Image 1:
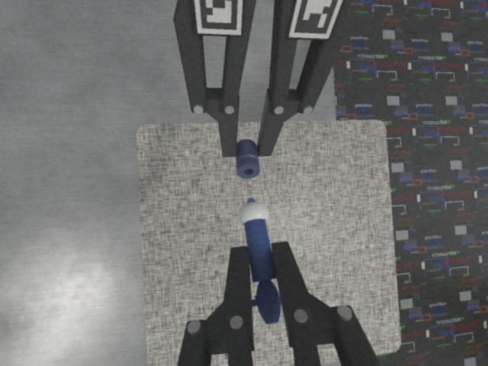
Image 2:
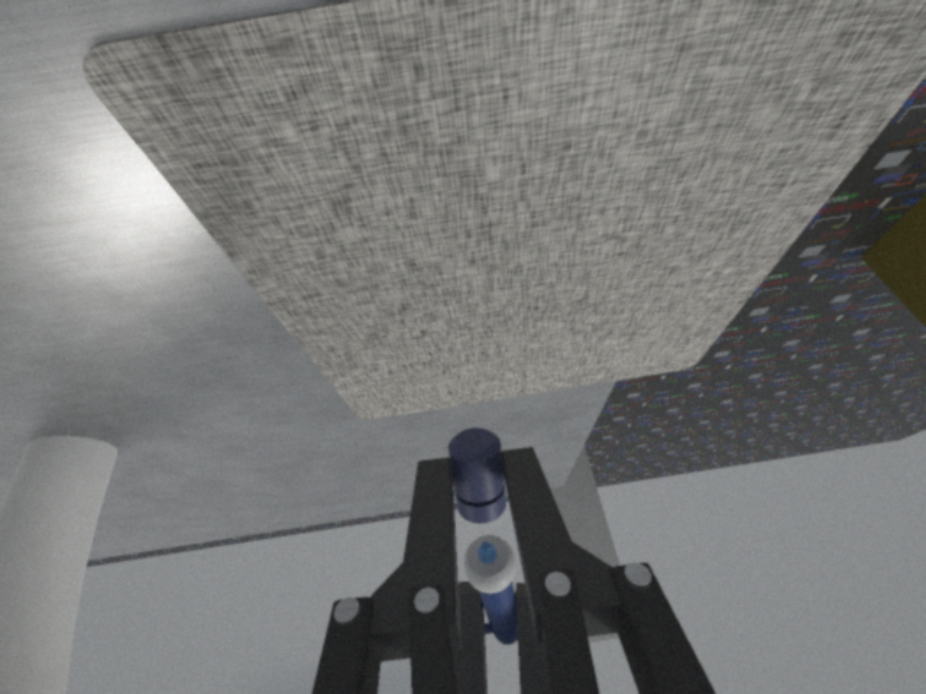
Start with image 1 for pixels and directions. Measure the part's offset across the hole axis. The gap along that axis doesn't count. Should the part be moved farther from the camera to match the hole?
No

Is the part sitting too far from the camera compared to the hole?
Yes

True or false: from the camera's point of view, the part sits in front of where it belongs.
False

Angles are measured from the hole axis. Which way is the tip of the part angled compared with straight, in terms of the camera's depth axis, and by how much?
Toward the camera, 8°

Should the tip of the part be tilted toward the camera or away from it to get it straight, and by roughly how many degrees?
Away from the camera, 8°

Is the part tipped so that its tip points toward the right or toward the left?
Its tip points toward the left.

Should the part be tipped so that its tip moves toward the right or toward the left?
Its tip should move toward the right.

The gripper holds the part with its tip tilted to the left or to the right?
The tip is tilted to the left.
